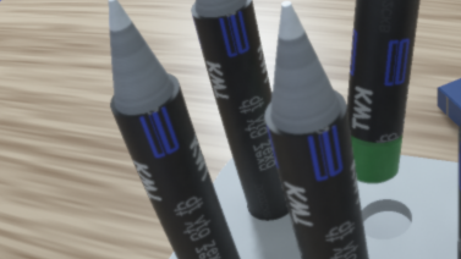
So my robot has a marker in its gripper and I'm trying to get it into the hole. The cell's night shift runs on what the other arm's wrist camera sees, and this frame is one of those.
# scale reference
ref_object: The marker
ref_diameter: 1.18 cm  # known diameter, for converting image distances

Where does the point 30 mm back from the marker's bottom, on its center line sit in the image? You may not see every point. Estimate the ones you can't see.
(383, 37)
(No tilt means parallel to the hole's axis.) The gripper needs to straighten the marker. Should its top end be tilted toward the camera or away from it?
toward
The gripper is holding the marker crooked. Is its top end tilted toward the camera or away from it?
away
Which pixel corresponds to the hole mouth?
(385, 218)
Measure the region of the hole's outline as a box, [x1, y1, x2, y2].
[358, 199, 412, 239]
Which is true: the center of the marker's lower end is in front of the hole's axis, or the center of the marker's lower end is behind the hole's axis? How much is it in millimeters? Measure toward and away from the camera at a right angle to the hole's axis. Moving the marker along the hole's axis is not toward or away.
behind, 0.3 mm
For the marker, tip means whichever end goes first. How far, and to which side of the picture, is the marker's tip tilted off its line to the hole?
10° to the left
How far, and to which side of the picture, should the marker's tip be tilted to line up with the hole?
10° to the right
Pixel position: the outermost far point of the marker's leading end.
(368, 158)
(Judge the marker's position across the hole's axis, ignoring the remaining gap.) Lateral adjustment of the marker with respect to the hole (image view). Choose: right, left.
Right
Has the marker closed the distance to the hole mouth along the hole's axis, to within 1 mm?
no
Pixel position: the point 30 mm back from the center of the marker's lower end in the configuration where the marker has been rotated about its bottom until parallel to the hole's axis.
(356, 51)
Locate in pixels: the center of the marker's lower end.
(370, 170)
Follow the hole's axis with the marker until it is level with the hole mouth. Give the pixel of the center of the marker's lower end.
(376, 218)
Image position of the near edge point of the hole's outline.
(387, 239)
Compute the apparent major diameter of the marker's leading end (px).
46 px
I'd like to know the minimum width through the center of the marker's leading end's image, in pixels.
25 px
